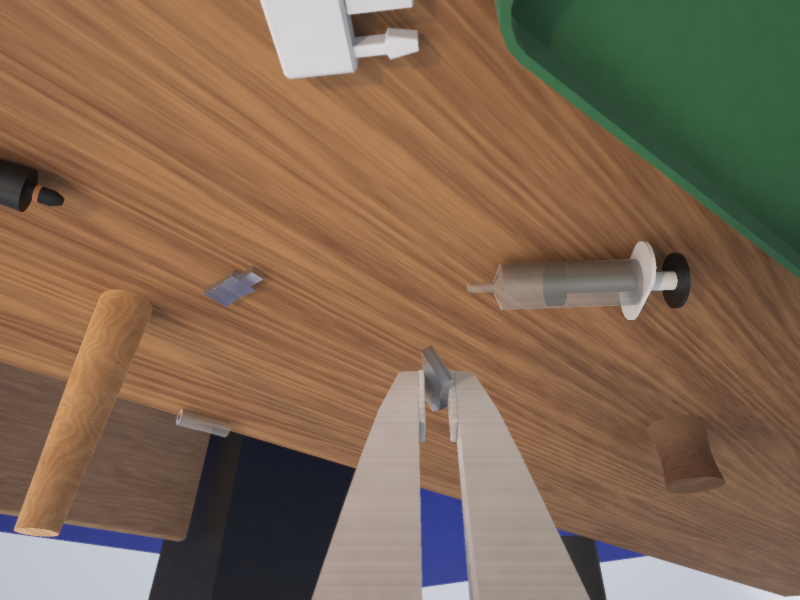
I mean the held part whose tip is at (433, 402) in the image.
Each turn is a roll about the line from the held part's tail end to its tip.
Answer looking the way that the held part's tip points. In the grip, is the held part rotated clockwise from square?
No
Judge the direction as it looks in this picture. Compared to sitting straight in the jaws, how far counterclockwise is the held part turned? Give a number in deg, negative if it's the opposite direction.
30
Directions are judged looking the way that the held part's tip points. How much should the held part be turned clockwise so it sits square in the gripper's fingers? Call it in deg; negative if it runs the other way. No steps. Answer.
30
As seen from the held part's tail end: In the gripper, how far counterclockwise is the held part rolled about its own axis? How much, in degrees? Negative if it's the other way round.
30
